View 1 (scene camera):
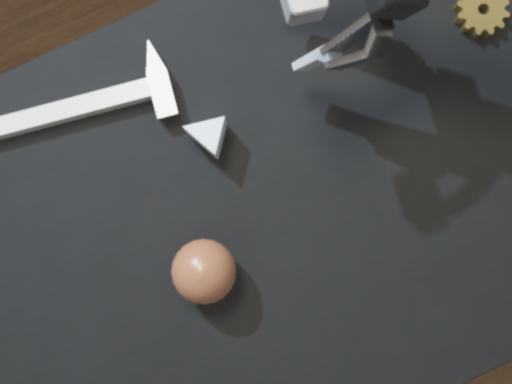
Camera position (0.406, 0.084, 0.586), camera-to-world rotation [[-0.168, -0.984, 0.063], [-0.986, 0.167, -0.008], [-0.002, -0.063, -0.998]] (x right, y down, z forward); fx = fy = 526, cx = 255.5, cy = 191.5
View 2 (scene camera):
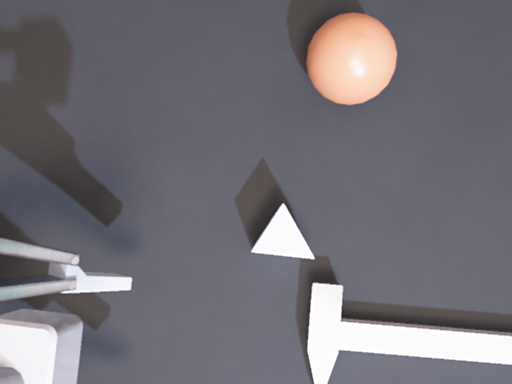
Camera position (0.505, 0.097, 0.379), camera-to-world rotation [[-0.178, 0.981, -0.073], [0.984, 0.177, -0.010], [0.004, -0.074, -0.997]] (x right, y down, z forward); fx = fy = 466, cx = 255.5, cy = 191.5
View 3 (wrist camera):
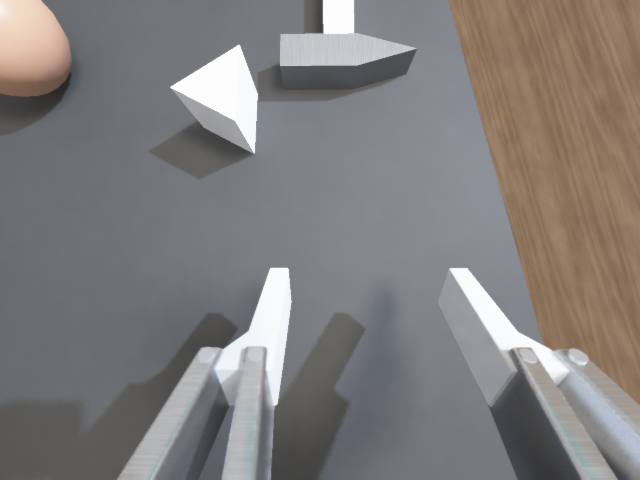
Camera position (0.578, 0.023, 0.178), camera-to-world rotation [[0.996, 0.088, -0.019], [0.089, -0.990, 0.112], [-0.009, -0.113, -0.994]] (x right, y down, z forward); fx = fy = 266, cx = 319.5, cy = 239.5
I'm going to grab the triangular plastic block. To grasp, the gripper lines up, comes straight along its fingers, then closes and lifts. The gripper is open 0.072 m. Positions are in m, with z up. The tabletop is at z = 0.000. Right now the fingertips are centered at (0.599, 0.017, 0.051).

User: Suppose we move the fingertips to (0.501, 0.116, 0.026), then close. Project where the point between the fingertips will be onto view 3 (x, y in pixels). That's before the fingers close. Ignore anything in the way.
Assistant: (211, 105)

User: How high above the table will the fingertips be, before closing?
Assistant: 0.026 m

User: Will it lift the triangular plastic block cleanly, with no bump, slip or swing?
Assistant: Yes
